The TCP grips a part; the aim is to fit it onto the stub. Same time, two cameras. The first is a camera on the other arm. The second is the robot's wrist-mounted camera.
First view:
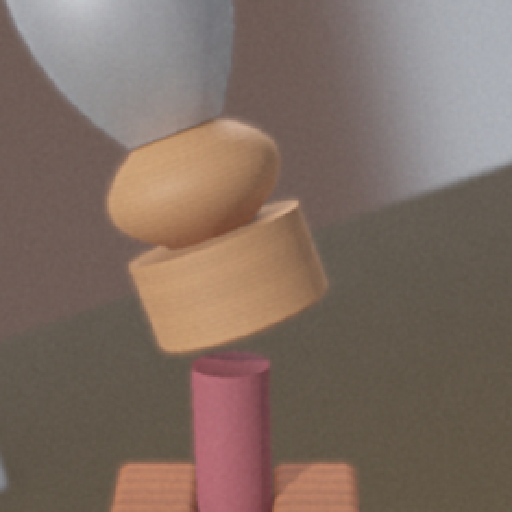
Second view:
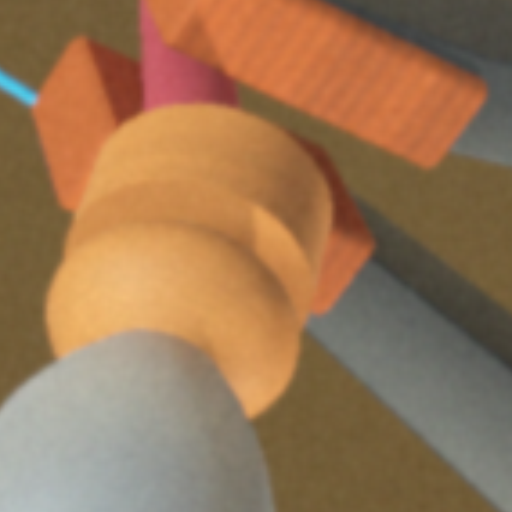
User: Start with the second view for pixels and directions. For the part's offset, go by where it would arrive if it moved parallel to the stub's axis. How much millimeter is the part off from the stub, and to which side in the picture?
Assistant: 1 mm to the right
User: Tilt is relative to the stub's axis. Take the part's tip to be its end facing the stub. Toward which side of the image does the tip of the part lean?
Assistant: Right
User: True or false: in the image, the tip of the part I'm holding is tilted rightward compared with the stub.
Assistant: True
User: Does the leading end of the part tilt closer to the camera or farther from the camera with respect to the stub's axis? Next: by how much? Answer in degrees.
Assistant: 13 degrees closer
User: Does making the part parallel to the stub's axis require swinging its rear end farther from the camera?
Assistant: No
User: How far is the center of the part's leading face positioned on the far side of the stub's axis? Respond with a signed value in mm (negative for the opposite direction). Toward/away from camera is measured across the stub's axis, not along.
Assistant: -1
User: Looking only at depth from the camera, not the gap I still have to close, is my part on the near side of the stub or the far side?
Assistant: It's on the near side.
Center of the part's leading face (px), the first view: [244, 317]
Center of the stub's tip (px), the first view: [230, 364]
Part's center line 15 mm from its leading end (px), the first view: [186, 163]
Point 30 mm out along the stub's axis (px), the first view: [220, 31]
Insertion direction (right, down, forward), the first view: [0.04, 0.96, 0.27]
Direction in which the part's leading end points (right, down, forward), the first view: [0.35, 0.92, 0.16]
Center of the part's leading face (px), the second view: [211, 198]
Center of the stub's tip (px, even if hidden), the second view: [199, 186]
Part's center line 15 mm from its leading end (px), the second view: [165, 348]
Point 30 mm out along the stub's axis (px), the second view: [219, 411]
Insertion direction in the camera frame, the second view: [0.06, -0.46, 0.89]
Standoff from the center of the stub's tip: 4 mm
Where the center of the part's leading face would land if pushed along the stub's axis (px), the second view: [208, 170]
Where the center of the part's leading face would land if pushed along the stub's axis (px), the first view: [246, 363]
